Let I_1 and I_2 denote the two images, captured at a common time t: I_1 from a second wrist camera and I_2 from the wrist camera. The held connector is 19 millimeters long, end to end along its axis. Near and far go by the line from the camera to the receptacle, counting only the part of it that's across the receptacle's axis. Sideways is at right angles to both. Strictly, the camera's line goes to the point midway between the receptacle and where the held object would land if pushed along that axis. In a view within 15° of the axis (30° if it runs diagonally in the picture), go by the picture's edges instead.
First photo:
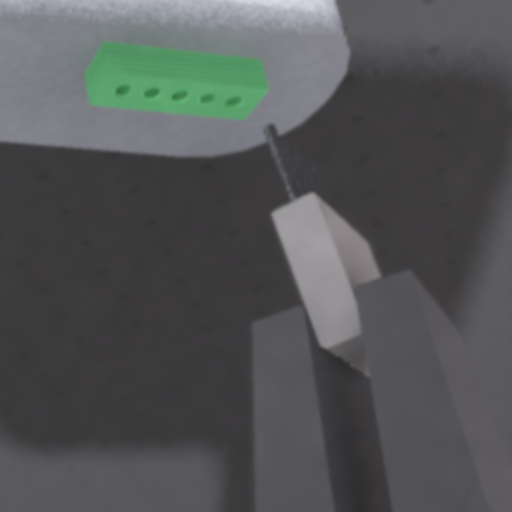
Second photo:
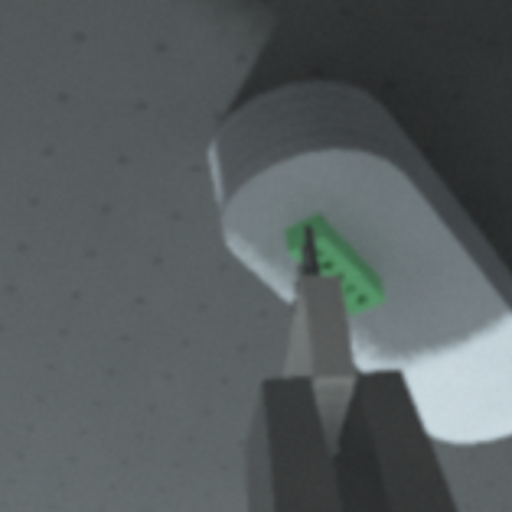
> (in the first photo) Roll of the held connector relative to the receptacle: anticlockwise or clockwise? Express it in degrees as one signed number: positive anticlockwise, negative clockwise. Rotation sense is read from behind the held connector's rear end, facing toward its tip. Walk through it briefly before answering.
Across its tip, its midline runs from (285, 151) to (296, 146)
Matched to the receptacle, that would run from (287, 152) to (293, 145)
So it's rolled about 37° clockwise
Answer: -37
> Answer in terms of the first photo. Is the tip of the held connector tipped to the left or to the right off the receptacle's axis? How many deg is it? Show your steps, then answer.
Tip at (290, 149)
10 mm back along its center line: (331, 253)
If it were straight, that would be at (318, 253)
The difference has a component of 12.2 px to the right
At about 13.06 px/mm, that's 12.2 / 13.06 = 0.9 mm
Its rear end leans asin(0.9 / 10) = 5° that way, so its tip points to the left
Answer: Left, 5°
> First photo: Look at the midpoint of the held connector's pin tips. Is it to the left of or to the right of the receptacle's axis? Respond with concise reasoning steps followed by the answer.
Tip at (290, 149), receptacle at (180, 97)
Gap along the axis ≈ 4.2 mm
Pushed straight in, it lands at (279, 107)
Its miss has a component of 94.1 px to the right
Scale that way ≈ 12.49 px/mm
Offset = 94.1 / 12.49 = 7.5 mm
Answer: Right
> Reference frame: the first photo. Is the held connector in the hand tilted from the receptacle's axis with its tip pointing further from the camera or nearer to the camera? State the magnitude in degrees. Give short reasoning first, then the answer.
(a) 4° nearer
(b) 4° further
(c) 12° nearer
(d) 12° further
Tip at (290, 149)
10 mm back along its center line: (331, 253)
If it were straight, that would be at (318, 253)
The difference has a component of 4.2 px further from the camera
At about 5.64 px/mm, that's 4.2 / 5.64 = 0.7 mm
Its rear end leans asin(0.7 / 10) = 4° that way, so its tip points nearer to the camera
Answer: a
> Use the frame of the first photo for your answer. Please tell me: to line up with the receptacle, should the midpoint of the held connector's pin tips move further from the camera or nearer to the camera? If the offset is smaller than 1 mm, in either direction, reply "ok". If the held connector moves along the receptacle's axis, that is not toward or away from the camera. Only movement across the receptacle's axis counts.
Nearer
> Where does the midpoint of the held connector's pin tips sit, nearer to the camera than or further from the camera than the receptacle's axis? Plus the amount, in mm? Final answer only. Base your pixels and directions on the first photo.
Further, 5.6 mm
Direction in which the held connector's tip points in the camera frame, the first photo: [-0.24, -0.91, 0.34]
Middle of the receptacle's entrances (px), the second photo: (339, 277)
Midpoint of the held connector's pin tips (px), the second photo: (302, 266)
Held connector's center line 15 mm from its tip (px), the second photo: (319, 388)
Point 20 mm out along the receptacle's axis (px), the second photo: (374, 444)
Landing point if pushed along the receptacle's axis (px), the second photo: (295, 233)
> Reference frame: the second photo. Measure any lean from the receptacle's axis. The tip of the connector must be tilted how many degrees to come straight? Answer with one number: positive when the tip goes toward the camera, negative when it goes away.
+6°
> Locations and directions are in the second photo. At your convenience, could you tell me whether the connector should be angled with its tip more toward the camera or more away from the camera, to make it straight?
Toward
